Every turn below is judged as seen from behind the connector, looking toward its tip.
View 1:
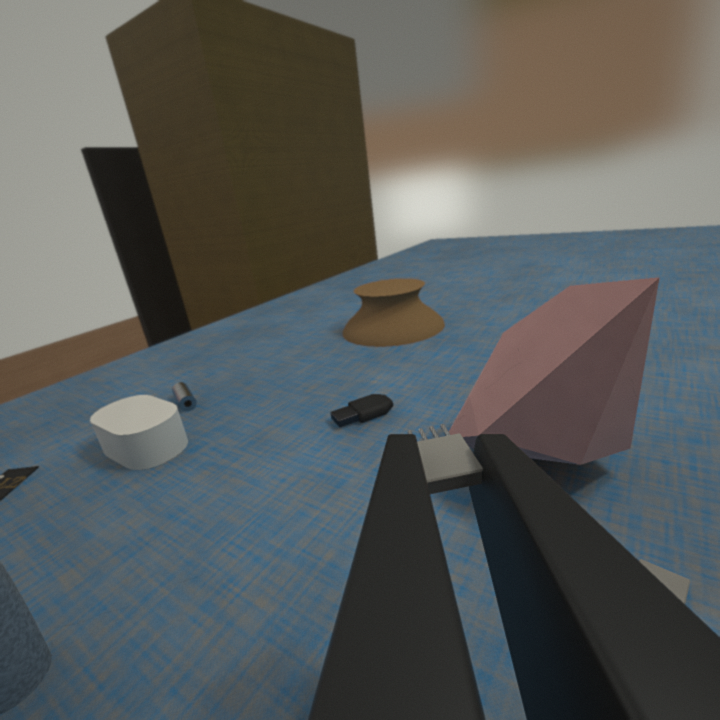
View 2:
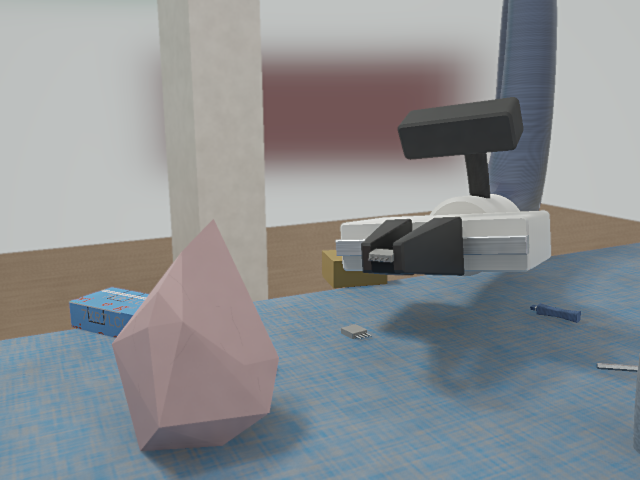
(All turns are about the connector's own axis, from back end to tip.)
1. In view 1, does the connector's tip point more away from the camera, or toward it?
Away
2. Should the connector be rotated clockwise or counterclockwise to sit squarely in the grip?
Clockwise
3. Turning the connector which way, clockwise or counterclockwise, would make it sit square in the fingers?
Clockwise
